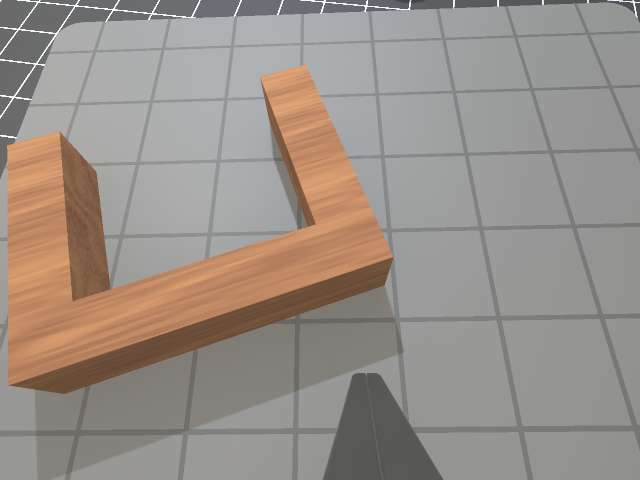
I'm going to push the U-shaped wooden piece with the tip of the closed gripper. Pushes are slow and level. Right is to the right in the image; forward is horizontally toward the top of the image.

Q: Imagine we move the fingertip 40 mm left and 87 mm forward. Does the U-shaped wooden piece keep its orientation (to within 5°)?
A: No

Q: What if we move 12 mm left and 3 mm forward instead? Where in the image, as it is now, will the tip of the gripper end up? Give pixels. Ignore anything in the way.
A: [329, 371]

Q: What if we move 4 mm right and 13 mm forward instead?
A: [374, 338]

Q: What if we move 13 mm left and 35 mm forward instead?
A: [325, 278]
